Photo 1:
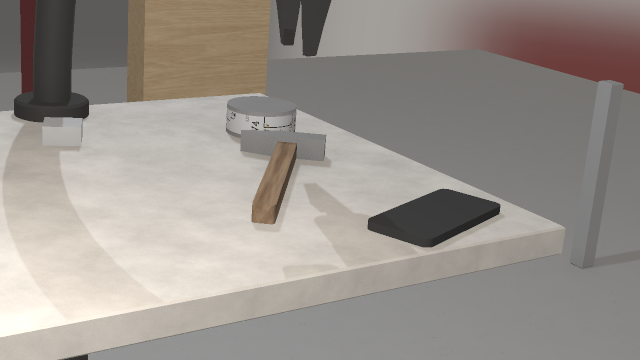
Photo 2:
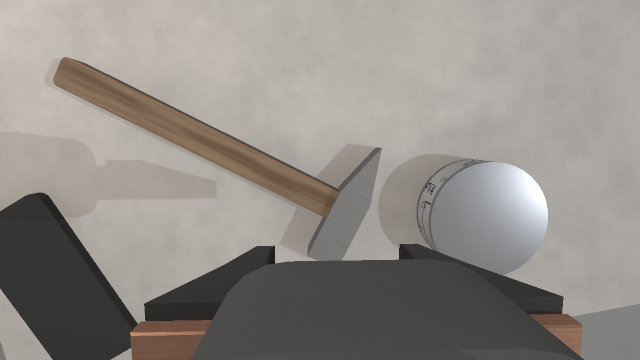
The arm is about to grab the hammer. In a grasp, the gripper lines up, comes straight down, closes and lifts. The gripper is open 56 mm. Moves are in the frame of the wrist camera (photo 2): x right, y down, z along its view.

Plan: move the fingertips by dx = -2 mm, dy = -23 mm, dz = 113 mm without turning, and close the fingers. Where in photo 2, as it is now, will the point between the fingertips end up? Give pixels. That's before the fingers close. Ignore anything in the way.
(327, 195)

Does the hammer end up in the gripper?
No

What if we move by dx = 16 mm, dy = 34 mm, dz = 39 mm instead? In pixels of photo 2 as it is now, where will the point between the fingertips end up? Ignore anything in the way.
(361, 301)
